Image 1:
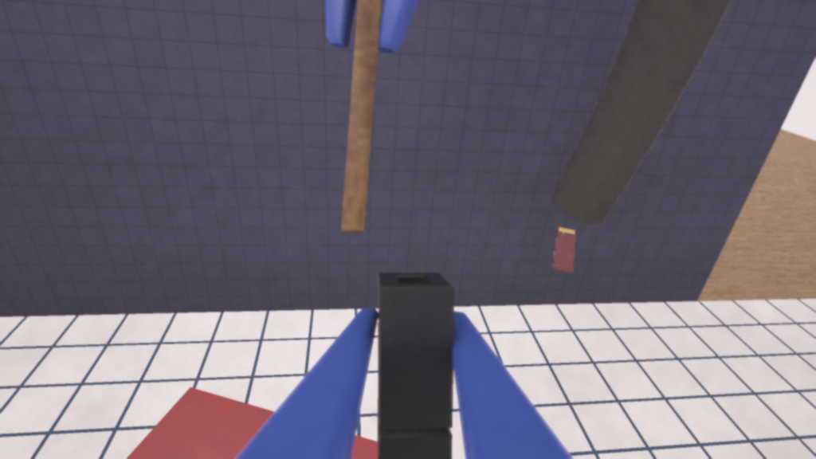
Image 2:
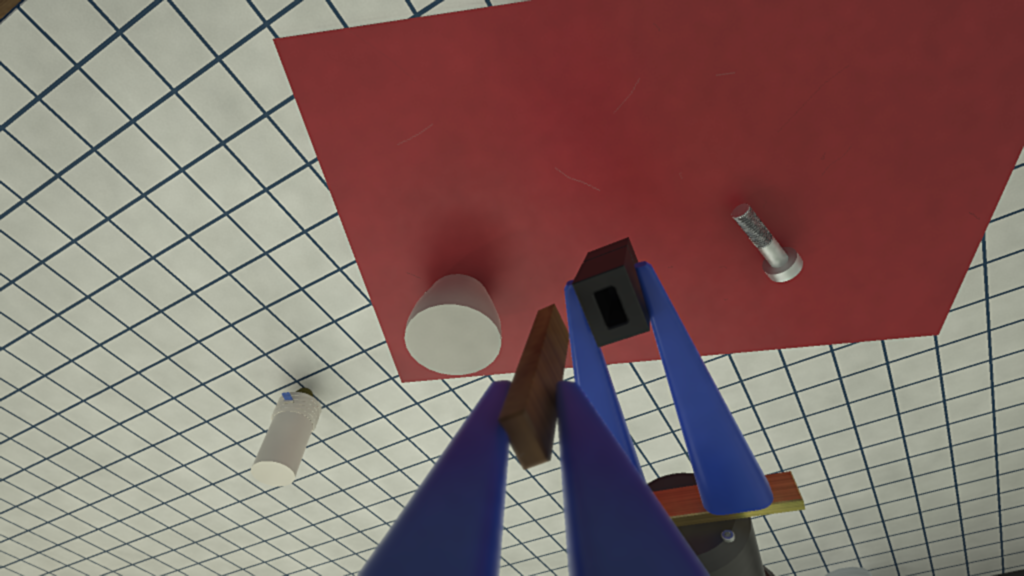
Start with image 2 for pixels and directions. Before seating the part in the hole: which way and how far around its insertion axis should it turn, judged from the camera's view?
clockwise 3°
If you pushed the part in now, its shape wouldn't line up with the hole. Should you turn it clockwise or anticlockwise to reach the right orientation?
Turn it clockwise.
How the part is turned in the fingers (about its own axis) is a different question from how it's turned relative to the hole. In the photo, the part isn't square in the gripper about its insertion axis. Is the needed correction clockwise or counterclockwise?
Clockwise
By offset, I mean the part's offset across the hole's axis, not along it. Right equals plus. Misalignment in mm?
-16 mm
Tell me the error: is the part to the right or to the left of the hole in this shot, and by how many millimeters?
To the left, 16 millimeters
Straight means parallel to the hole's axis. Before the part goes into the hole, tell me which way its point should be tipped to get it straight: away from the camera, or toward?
Toward
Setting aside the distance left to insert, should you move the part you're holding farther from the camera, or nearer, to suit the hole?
Nearer
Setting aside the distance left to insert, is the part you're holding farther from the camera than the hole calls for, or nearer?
Farther
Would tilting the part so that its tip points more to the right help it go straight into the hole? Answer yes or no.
yes
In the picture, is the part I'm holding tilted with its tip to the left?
Yes
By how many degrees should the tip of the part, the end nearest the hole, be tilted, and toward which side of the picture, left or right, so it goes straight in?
4° to the right
